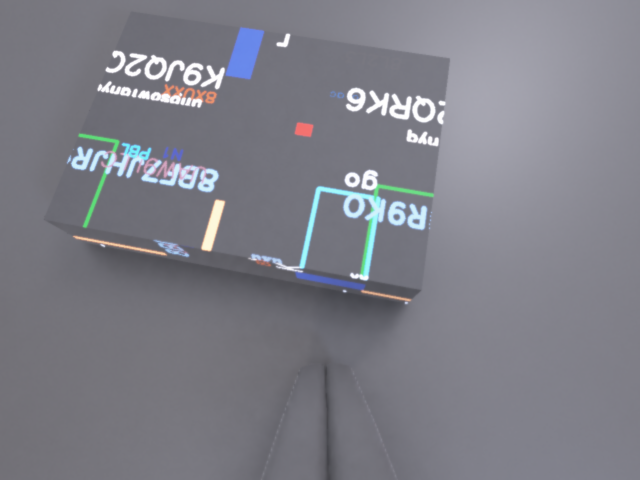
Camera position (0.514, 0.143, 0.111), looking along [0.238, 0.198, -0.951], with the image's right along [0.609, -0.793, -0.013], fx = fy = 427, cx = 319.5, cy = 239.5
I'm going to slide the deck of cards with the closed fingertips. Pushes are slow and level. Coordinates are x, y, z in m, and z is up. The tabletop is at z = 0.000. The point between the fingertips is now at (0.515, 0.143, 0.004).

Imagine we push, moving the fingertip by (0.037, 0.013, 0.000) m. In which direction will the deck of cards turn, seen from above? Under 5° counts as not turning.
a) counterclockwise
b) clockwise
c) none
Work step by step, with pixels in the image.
The push goes from (325, 373) to (372, 225).
In the image, it goes mostly up.
The center of mass is at (263, 152). Projected to the push's height, it's at (266, 160).
The push's line passes right of the center of mass.
Pushing up, right of the center of mass, turns it counterclockwise.
Answer: a

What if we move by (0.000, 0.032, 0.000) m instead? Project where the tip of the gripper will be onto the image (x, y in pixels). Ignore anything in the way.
(223, 292)

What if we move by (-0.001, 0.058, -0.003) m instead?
(155, 241)
